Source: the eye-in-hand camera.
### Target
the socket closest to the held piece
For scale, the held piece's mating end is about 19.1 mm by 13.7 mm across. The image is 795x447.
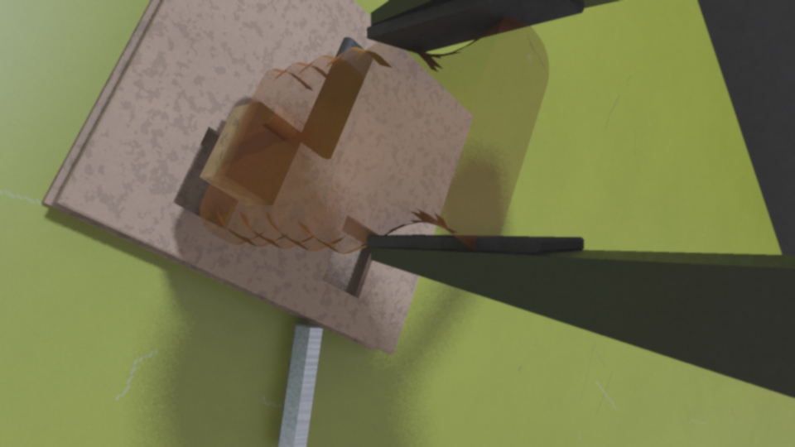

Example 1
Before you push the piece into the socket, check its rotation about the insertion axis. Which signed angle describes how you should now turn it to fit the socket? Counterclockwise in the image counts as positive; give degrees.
+1.6°
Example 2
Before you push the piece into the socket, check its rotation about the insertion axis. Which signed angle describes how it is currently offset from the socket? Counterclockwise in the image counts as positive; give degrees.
-1.6°
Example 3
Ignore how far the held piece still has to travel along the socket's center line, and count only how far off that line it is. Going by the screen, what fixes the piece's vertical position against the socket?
Bring it lower
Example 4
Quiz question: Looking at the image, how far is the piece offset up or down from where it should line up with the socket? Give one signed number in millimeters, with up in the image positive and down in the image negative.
+4.9 mm
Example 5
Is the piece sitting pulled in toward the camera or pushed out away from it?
Pushed out away from the camera, 2.8 mm.
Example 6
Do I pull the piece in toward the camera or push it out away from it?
Pull it in toward the camera, 2.8 mm.
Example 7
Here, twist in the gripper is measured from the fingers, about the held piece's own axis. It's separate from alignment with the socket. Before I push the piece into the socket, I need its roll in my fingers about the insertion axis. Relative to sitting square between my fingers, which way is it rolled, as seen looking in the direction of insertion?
Clockwise
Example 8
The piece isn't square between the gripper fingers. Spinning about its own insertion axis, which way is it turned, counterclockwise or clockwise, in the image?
clockwise
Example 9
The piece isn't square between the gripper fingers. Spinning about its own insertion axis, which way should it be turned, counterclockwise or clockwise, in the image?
counterclockwise
